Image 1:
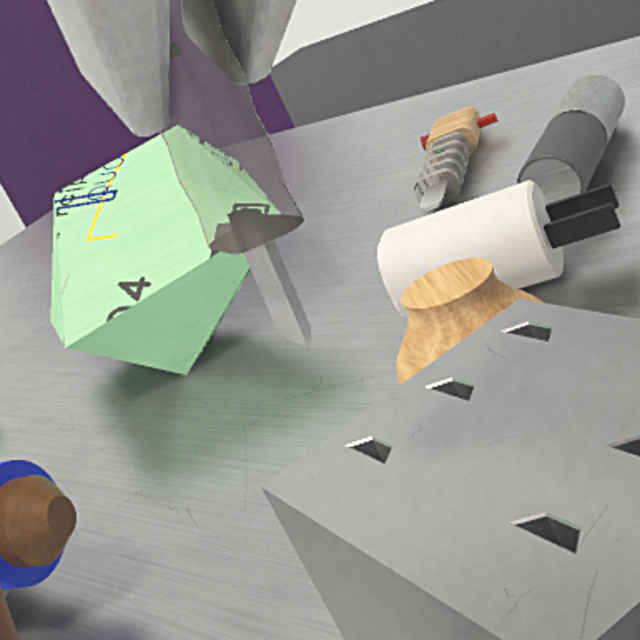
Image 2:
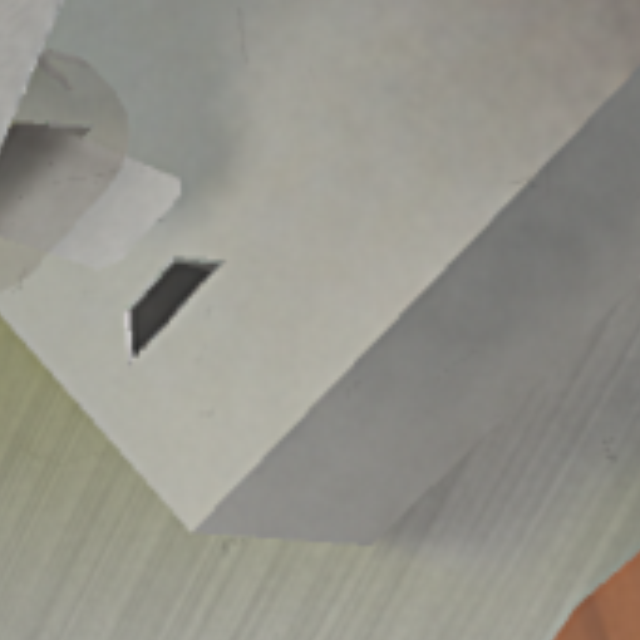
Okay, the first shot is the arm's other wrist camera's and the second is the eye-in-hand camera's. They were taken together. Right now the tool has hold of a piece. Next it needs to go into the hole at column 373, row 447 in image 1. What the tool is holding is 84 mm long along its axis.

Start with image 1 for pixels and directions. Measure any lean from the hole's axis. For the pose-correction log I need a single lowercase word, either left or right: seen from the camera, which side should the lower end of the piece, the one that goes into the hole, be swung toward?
right
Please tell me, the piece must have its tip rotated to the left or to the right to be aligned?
To the right.
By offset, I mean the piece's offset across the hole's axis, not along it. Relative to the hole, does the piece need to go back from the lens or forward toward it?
Back from the lens, 10.0 mm.
